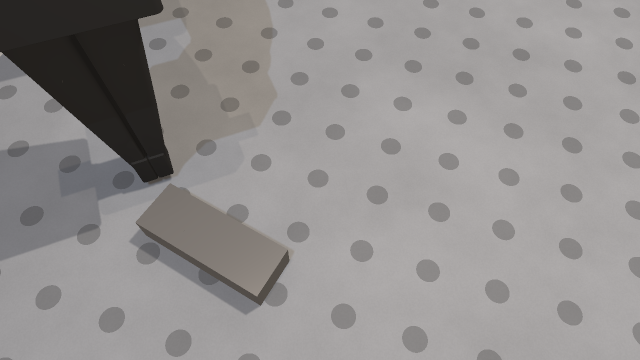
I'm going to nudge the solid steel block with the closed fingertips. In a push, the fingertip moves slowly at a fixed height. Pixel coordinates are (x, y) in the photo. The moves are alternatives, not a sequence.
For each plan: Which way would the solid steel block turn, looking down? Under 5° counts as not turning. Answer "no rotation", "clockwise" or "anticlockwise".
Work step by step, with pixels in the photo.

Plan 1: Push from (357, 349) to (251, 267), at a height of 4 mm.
Center of mass: (213, 242)
Looking along the push, its line passes 2 mm right of the center of mass.
That leaves almost no lever to turn it.
Answer: no rotation

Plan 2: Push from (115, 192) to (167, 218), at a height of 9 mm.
Center of mass: (213, 242)
The line of the push goes through the center of mass.
That leaves almost no lever to turn it.
Answer: no rotation

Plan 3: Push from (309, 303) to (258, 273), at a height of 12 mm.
Center of mass: (213, 242)
Looking along the push, its line passes 3 mm left of the center of mass.
That leaves almost no lever to turn it.
Answer: no rotation

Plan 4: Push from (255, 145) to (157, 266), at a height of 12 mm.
Center of mass: (213, 242)
Looking along the push, its line passes 14 mm right of the center of mass.
Pushing on the right turns it counterclockwise.
Answer: anticlockwise

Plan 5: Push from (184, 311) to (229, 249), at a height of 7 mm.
Center of mass: (213, 242)
Looking along the push, its line passes 9 mm right of the center of mass.
Pushing on the right turns it counterclockwise.
Answer: anticlockwise
